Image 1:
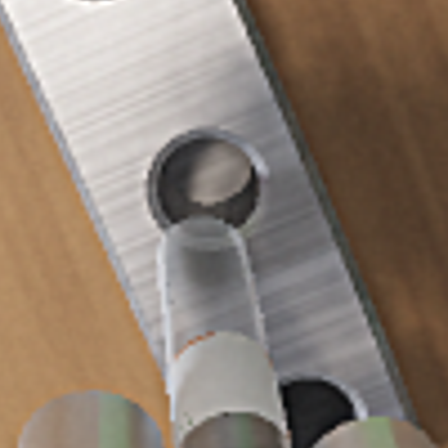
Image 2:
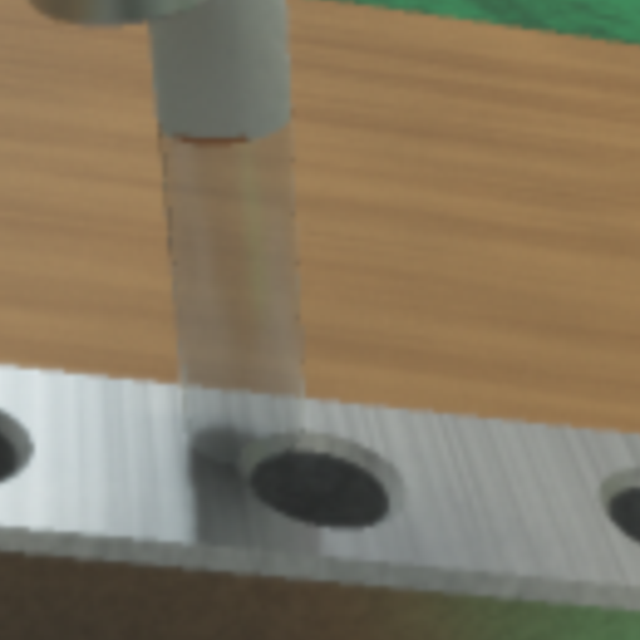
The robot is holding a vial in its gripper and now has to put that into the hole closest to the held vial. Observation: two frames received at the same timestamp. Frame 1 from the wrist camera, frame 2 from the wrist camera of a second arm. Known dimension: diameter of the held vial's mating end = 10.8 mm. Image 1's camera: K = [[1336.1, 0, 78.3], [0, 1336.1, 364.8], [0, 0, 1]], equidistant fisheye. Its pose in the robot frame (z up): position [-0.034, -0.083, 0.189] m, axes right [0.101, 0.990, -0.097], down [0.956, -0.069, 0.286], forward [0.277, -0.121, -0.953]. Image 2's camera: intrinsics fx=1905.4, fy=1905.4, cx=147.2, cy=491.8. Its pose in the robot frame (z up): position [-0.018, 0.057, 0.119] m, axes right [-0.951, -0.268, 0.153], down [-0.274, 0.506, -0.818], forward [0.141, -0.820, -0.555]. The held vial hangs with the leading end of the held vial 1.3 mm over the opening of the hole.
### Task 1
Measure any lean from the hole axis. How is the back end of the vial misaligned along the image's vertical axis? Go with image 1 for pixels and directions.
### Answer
Tilted down
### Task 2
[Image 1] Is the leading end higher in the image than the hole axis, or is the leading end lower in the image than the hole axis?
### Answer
lower
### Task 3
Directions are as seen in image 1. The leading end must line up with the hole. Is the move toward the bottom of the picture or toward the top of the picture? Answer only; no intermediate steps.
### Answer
up
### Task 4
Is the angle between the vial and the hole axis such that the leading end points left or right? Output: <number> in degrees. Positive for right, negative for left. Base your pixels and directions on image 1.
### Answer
-5
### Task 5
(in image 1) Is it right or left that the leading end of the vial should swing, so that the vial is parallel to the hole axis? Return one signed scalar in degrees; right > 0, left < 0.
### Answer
5
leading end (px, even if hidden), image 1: (201, 253)
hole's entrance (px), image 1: (208, 189)
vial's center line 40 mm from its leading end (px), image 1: (229, 431)
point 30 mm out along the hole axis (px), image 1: (207, 237)
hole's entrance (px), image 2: (322, 478)
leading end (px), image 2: (246, 434)
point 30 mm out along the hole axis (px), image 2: (399, 167)
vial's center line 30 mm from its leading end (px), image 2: (224, 118)
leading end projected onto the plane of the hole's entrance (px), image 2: (243, 446)
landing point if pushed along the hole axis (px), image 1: (201, 251)
